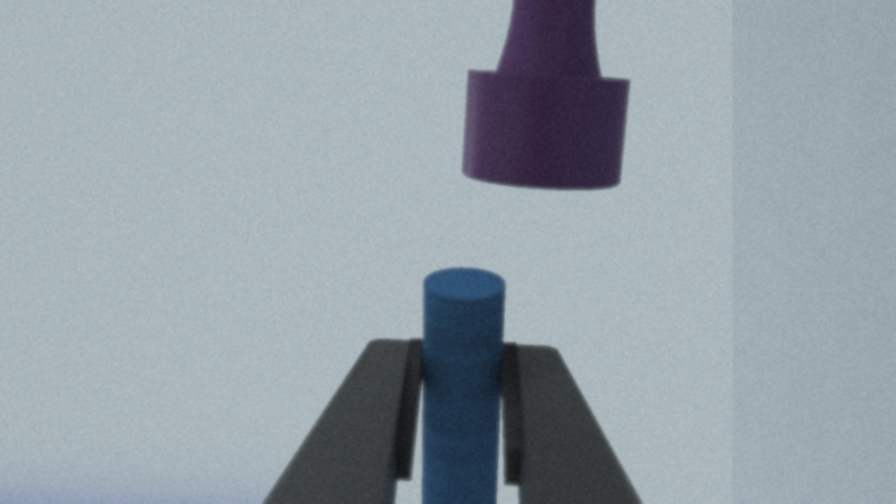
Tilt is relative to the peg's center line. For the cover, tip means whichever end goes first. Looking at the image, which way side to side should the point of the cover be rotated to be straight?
Right
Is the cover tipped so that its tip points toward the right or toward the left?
Its tip points toward the left.
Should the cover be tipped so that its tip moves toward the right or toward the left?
Its tip should move toward the right.
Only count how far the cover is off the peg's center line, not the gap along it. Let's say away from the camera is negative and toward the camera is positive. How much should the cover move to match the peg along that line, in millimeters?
+8.2 mm
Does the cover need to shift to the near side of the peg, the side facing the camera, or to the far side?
near
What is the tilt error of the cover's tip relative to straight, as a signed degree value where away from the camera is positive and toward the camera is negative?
-8°
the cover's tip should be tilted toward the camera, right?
no
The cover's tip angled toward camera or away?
toward
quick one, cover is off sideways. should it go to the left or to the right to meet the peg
to the left
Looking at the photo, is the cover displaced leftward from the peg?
No
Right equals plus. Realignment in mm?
-9.2 mm
